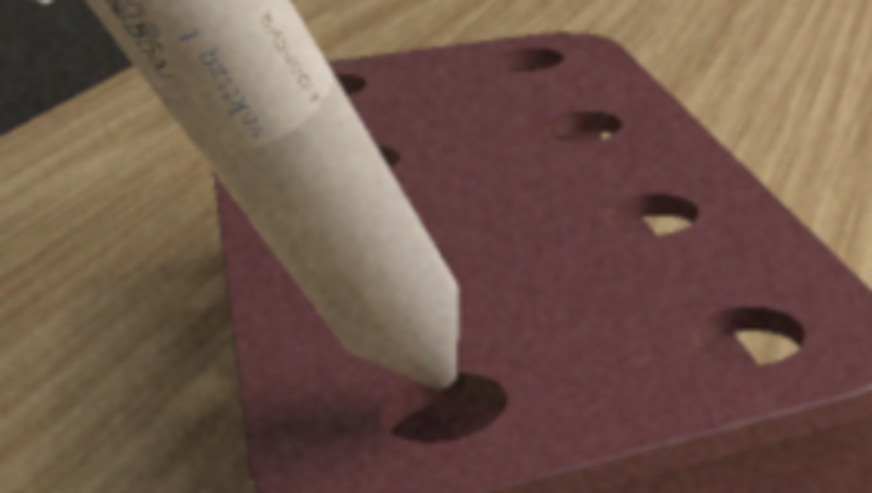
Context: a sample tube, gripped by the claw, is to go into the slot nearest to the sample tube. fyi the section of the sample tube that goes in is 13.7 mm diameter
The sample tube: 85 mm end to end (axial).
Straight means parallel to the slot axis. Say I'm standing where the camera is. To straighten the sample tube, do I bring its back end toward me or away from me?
Away
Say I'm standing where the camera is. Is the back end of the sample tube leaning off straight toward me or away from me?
Toward
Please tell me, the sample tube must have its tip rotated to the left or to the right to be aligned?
To the left.
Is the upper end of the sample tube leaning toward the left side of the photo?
Yes
